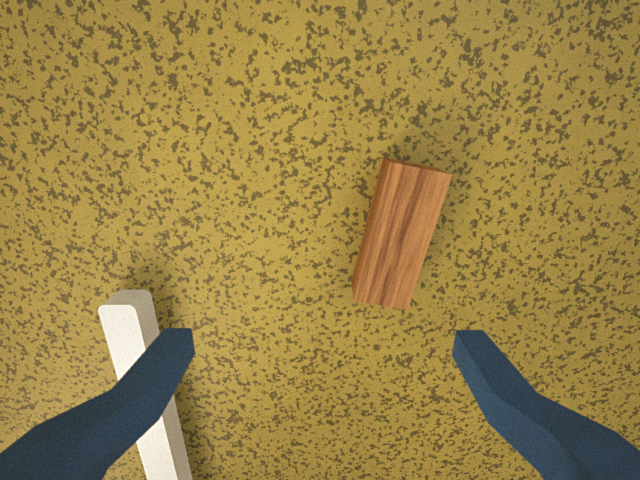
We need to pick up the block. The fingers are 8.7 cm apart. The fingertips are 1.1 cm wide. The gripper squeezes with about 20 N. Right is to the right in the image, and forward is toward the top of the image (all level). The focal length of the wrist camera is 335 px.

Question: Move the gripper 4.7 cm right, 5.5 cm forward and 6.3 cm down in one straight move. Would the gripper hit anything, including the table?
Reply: No.

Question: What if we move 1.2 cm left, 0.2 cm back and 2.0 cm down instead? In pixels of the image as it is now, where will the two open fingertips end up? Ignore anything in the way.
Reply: (182, 313) and (403, 315)

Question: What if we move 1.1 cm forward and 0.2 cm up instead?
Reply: (186, 315) and (460, 317)

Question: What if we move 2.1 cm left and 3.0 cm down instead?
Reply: (169, 296) and (376, 297)

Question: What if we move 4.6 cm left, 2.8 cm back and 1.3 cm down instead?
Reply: (101, 377) and (316, 379)
